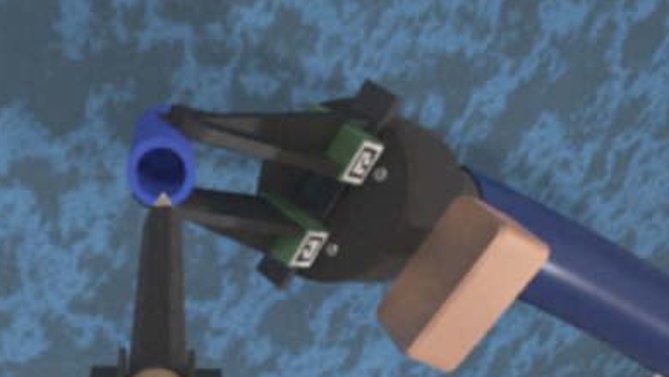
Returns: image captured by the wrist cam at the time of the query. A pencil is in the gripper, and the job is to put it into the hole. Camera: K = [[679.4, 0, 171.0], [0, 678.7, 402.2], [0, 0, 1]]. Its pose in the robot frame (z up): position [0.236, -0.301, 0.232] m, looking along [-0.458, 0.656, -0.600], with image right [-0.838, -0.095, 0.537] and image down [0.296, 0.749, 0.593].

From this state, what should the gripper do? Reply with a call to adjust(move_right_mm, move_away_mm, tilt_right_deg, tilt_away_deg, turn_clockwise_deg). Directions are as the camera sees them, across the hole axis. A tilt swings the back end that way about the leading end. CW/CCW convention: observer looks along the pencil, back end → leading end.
adjust(-0.9, -1.7, 0, 0, 0)
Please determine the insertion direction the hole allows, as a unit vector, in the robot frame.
[-0.55, 0.12, -0.83]
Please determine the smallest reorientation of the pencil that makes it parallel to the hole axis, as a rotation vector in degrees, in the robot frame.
[0, 0, 0]
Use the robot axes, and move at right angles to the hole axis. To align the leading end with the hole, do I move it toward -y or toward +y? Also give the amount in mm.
1.6 mm -y
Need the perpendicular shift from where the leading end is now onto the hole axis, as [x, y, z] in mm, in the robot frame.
[0.7, -1.6, -0.7]
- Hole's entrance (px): x=161, y=173
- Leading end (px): x=163, y=195
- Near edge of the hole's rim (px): x=162, y=147
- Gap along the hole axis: 14.1 mm
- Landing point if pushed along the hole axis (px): x=163, y=179
